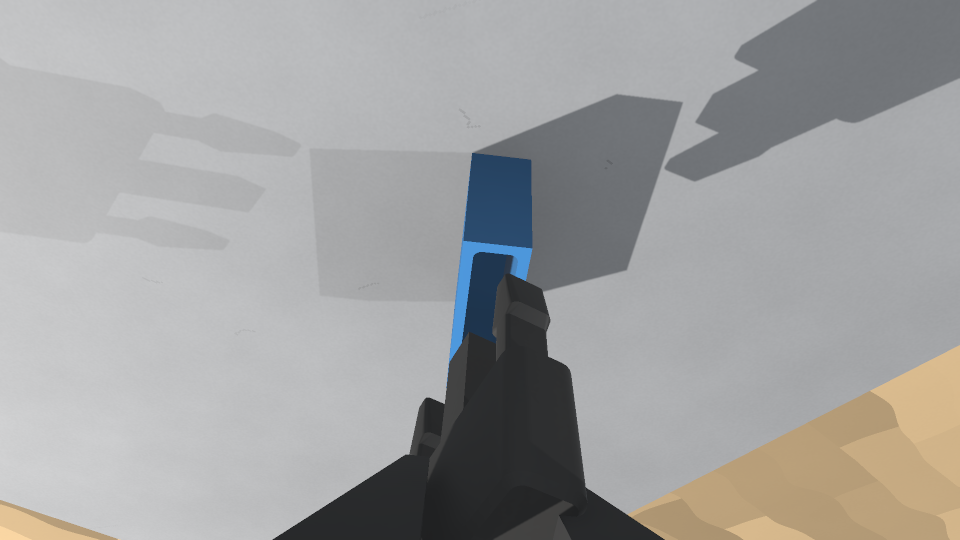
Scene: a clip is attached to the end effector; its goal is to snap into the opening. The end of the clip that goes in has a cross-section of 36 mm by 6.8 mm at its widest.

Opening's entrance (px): [484, 325]
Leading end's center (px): [477, 353]
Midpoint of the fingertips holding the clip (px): [478, 484]
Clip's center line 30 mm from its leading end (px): [469, 493]
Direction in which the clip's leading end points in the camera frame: [0.03, -0.50, 0.87]
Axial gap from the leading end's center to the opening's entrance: 15 mm
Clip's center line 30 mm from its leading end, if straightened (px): [466, 522]
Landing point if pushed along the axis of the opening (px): [481, 289]
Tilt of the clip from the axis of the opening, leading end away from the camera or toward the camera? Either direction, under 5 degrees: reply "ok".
Away
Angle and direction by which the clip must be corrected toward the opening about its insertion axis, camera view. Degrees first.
22° counterclockwise
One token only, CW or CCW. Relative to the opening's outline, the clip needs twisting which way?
CCW
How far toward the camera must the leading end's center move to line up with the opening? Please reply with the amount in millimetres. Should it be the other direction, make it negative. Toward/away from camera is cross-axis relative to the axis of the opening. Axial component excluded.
-9
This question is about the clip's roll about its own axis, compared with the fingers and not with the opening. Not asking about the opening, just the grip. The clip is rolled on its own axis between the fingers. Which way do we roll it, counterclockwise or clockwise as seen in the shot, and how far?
Counterclockwise, 22°
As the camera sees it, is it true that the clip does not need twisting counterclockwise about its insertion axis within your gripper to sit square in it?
No
